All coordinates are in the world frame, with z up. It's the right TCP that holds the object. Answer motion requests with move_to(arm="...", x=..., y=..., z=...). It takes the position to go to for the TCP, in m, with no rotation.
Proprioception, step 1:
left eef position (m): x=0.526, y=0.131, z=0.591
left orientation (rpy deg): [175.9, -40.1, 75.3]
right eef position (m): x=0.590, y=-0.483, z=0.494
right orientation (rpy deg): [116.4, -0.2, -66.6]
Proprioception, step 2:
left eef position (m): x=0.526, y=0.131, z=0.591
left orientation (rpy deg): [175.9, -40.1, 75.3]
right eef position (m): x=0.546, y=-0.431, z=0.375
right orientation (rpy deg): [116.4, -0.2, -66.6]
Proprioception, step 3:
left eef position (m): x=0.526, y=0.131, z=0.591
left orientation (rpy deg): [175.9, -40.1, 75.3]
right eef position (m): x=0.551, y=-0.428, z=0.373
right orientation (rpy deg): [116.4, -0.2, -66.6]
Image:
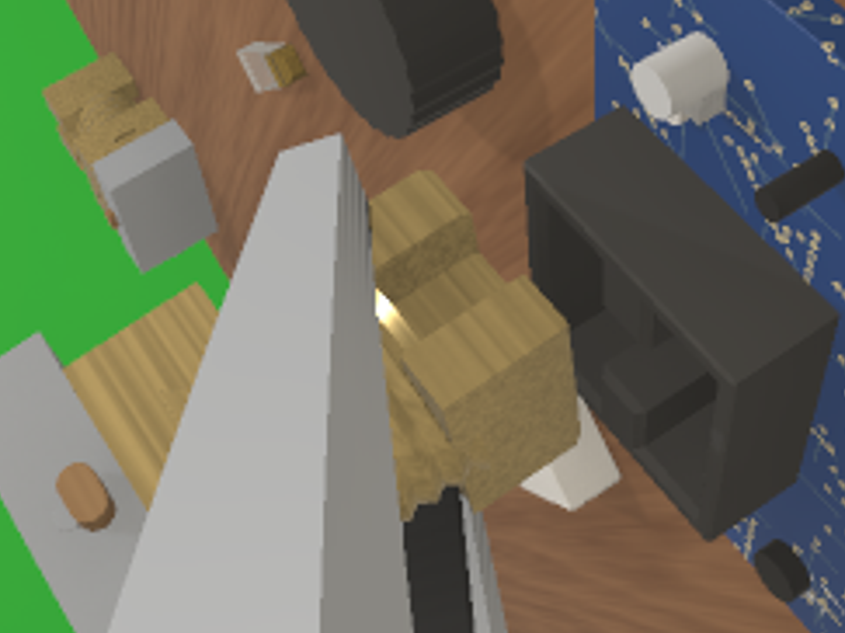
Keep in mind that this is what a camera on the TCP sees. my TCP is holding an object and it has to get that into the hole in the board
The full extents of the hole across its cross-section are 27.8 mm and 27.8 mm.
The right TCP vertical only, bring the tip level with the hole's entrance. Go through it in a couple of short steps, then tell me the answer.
Now at x=0.551, y=-0.428, z=0.373
Move by x=0.000, y=0.000, z=-0.005
x: 0.551 + 0.000 = 0.551
y: -0.428 + 0.000 = -0.428
z: 0.373 - 0.005 = 0.368
Answer: move_to(arm="right", x=0.551, y=-0.428, z=0.368)

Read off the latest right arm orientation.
[116.4, -0.2, -66.6]
